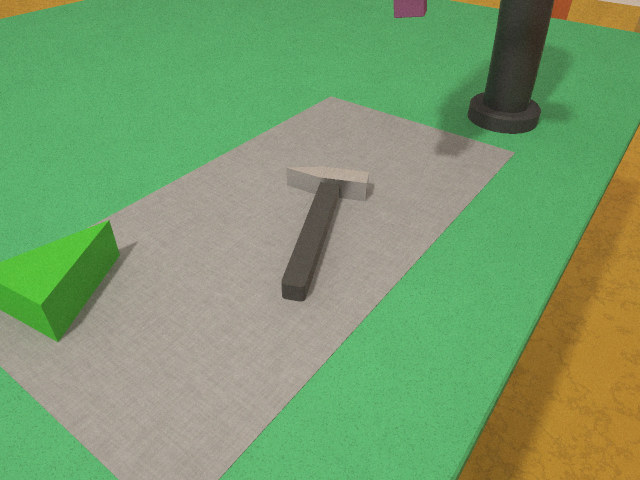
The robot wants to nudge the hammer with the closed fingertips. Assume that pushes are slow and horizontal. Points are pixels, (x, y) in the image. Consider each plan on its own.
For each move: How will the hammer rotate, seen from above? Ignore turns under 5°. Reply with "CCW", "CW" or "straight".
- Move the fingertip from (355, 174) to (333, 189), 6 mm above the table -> straight
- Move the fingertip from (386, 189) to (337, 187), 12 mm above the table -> straight
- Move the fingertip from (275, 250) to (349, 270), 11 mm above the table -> CCW
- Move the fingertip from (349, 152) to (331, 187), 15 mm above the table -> straight
